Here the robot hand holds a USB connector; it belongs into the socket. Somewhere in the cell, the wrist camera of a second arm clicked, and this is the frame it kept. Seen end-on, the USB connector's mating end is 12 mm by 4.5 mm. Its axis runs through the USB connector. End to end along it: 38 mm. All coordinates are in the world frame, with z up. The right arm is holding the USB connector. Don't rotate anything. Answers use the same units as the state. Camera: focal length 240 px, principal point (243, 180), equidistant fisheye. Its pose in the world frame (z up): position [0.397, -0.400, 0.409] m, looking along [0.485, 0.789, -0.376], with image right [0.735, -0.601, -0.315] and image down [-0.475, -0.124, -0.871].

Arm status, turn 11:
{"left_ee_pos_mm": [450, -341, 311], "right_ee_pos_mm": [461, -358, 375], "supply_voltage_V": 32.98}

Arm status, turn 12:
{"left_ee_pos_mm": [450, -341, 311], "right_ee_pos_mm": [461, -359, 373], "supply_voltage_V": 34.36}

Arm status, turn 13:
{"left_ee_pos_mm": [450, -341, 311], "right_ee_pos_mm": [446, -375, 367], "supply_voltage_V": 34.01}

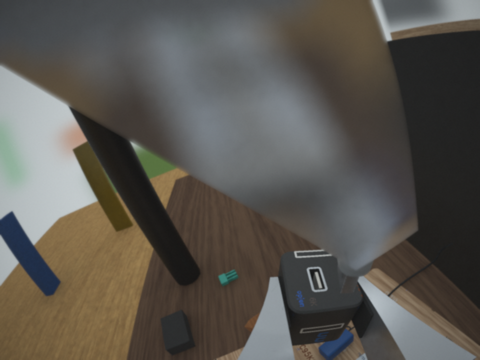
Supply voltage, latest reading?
34.01 V

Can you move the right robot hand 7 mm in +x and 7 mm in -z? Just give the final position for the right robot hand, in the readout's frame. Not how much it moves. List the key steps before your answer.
Now at [446, -375, 367]
Move by [7, 0, -7]
x: 446 + 7 = 453
y: -375 + 0 = -375
z: 367 - 7 = 360
Final answer: [453, -375, 360]

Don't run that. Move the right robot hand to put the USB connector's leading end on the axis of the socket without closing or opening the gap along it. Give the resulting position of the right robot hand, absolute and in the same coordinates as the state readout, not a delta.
[456, -360, 369]
